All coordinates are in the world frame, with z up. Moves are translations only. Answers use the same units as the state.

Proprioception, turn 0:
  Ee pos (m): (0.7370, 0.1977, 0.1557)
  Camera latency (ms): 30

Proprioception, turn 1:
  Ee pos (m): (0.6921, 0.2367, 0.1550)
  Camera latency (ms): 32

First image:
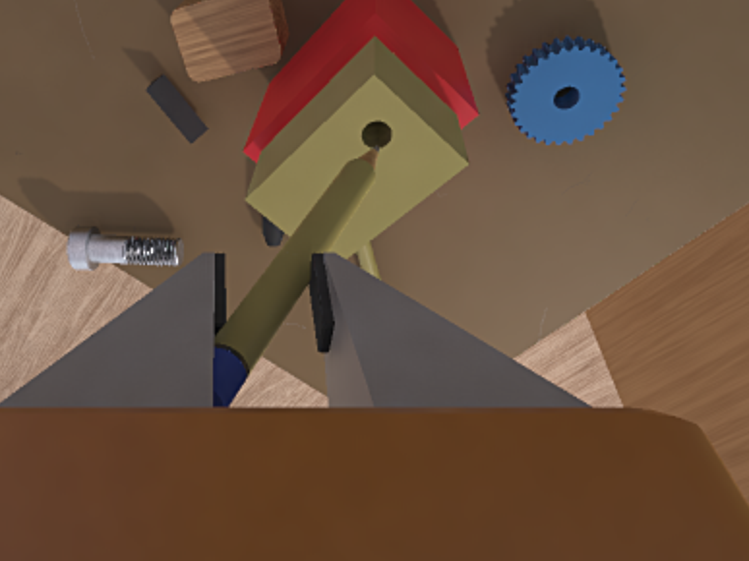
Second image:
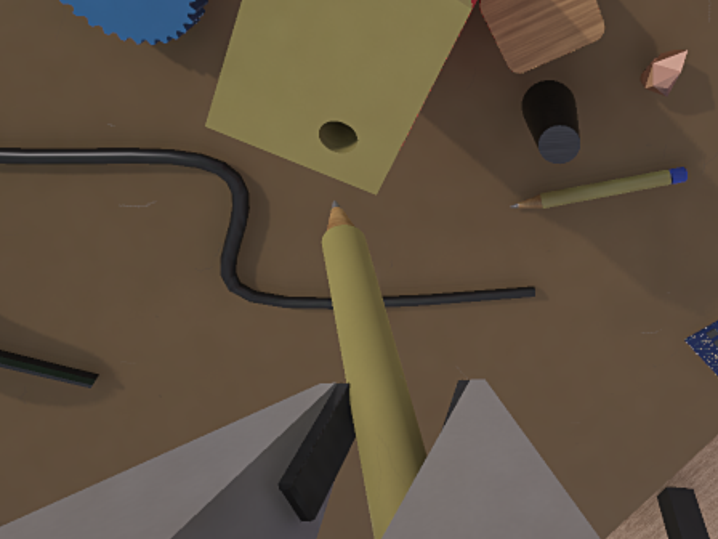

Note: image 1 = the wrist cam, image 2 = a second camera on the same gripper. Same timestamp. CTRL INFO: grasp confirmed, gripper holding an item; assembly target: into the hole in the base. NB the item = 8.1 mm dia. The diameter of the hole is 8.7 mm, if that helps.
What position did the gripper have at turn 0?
(0.7370, 0.1977, 0.1557)
